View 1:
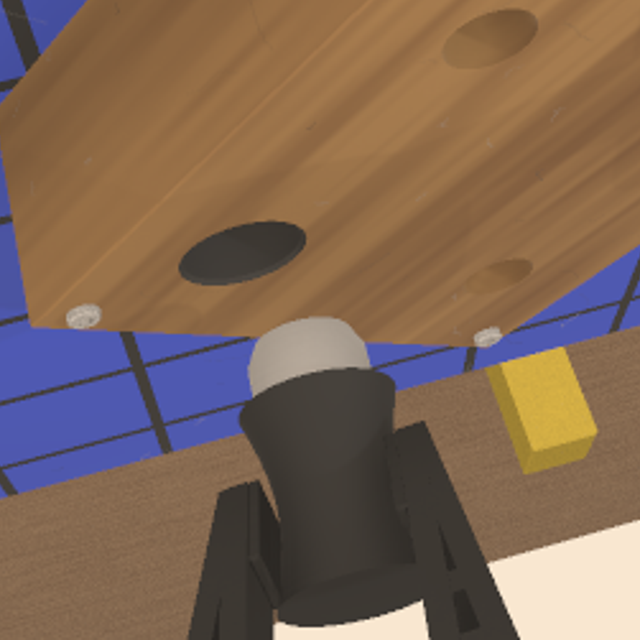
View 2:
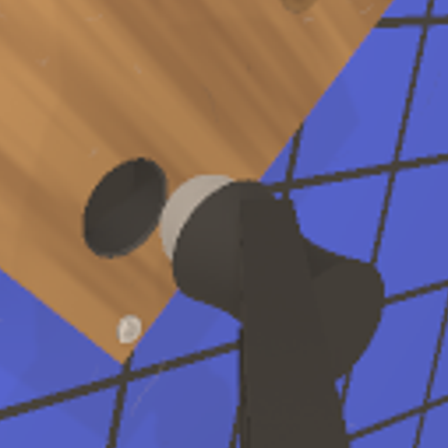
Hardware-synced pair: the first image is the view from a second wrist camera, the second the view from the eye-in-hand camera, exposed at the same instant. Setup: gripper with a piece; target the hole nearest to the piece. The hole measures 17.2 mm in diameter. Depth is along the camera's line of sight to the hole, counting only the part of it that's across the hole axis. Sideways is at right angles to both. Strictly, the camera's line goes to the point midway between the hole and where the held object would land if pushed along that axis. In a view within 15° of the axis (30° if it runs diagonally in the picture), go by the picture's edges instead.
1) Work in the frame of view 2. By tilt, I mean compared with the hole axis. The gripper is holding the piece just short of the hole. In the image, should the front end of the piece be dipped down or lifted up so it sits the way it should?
down
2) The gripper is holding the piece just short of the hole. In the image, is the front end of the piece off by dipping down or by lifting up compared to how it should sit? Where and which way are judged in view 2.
up
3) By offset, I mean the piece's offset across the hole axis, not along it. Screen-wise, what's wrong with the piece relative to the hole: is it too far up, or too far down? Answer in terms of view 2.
It's too far up on the screen.
